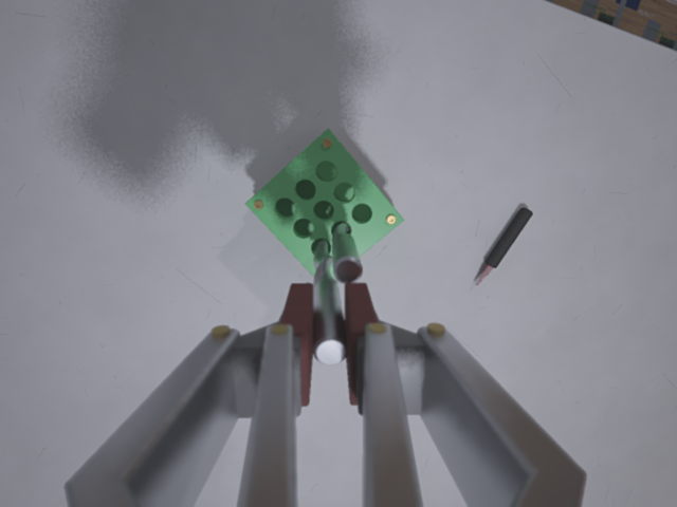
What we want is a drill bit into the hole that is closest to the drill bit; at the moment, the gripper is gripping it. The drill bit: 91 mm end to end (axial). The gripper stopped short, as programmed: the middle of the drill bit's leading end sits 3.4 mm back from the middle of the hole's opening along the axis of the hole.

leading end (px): (323, 249)
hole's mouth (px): (321, 248)
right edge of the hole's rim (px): (331, 248)
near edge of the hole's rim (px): (321, 238)
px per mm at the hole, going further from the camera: 1.7
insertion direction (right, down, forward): [-0.02, -0.25, 0.97]
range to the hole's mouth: 19.5 cm
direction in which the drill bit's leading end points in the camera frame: [-0.06, -0.34, 0.94]
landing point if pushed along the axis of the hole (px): (323, 247)

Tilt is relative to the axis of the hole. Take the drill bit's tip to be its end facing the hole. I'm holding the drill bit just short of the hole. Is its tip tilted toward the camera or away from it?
Toward the camera.

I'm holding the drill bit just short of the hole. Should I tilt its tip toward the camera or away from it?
Away from the camera.

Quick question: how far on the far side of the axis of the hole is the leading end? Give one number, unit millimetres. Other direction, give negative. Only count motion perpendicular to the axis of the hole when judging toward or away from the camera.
-0.4

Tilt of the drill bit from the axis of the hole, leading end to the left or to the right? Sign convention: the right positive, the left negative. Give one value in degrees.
-3
